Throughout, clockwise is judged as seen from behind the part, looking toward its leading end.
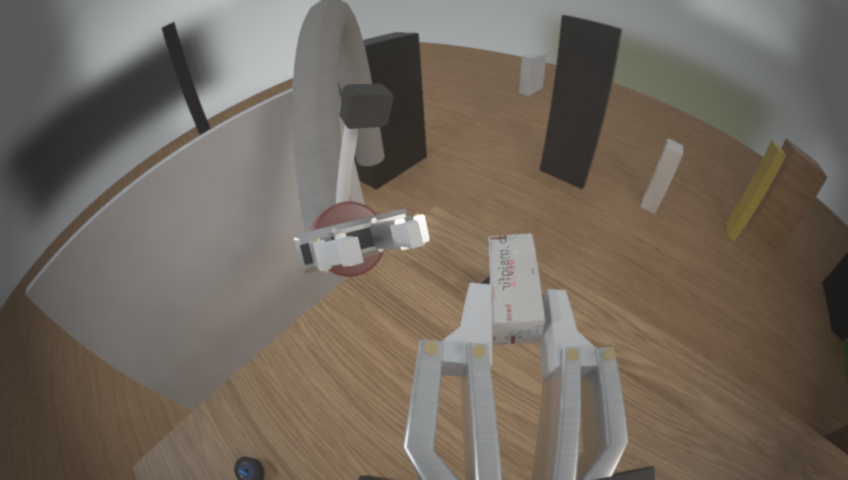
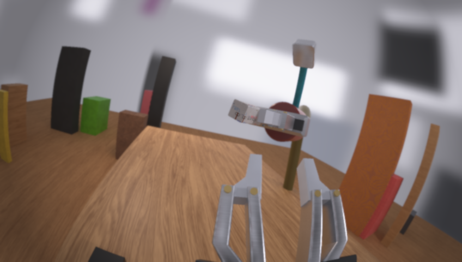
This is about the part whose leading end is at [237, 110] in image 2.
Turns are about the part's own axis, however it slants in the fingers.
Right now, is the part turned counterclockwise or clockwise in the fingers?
Counterclockwise
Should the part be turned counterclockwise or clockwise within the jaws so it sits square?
Clockwise
